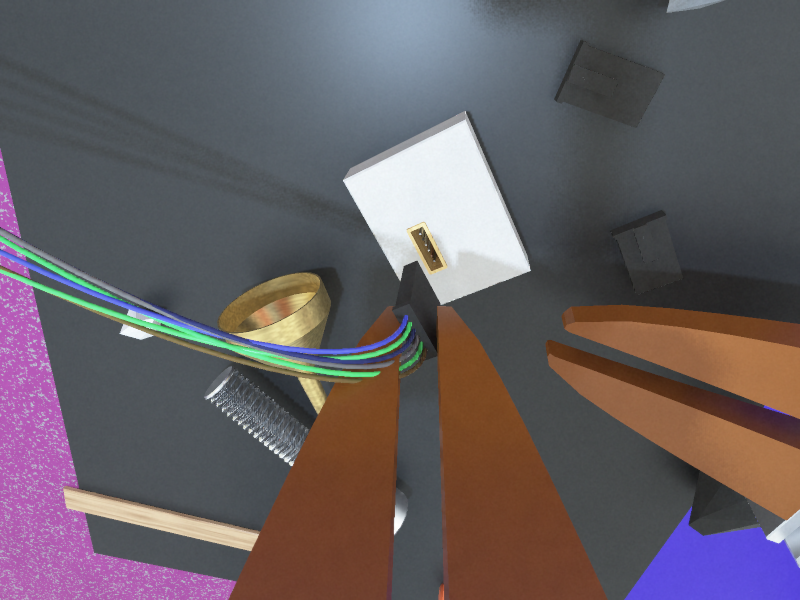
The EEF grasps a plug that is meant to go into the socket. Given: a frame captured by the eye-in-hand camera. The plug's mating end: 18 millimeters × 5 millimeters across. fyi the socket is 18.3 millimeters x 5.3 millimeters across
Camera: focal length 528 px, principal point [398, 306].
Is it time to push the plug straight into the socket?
Yes. It's lined up and straight, so slide it straight in.

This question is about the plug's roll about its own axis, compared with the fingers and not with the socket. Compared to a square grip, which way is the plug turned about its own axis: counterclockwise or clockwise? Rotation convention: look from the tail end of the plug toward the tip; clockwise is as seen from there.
Counterclockwise

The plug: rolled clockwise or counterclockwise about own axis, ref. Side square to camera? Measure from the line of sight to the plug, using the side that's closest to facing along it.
Counterclockwise

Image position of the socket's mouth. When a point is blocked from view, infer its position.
[427, 249]

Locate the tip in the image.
[422, 284]

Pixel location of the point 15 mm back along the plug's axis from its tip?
[419, 307]

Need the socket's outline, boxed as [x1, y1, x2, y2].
[410, 226, 443, 271]

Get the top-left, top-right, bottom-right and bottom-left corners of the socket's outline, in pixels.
[410, 231], [422, 226], [443, 266], [431, 271]

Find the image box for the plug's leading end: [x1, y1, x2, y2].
[403, 259, 440, 308]

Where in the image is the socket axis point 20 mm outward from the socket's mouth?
[423, 273]

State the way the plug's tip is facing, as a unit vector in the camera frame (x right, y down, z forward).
[0.10, -0.52, 0.85]

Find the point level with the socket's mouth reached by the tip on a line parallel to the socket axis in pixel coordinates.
[427, 249]
